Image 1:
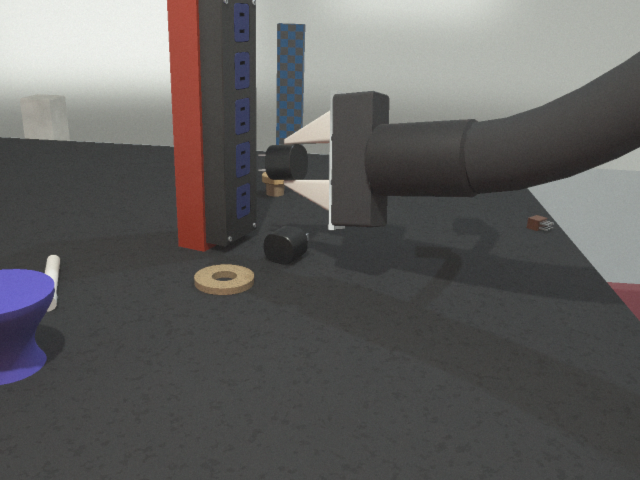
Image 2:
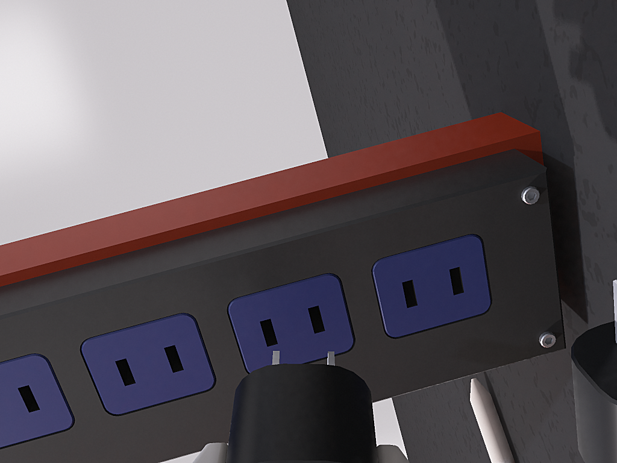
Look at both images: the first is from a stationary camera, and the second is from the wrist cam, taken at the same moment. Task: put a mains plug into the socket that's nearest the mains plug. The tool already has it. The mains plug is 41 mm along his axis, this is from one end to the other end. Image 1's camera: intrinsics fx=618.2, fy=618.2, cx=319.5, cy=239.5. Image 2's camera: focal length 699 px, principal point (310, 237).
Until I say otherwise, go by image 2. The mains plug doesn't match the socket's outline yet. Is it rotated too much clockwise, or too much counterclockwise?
It's rotated too much clockwise.

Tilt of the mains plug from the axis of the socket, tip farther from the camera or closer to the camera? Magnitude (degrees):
Closer, 9.1°

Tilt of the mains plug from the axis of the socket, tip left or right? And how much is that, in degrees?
Right, 9.6°

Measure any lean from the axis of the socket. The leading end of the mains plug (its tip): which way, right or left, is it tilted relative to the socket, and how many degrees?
Right, 9.6°

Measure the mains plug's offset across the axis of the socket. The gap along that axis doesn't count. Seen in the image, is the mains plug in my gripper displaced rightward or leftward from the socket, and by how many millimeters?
Rightward, 1 mm

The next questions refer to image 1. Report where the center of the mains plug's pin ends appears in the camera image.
(260, 162)

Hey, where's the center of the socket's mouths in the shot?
(243, 159)

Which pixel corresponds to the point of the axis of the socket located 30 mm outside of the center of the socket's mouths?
(273, 164)

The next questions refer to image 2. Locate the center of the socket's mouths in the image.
(292, 326)

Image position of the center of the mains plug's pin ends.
(303, 360)

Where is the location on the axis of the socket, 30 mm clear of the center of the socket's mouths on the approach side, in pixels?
(307, 391)

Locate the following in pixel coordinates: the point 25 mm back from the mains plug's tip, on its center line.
(302, 442)

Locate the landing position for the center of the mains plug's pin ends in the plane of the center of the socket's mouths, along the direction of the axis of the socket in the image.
(295, 325)

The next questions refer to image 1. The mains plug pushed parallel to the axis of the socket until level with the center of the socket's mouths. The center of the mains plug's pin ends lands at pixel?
(243, 160)
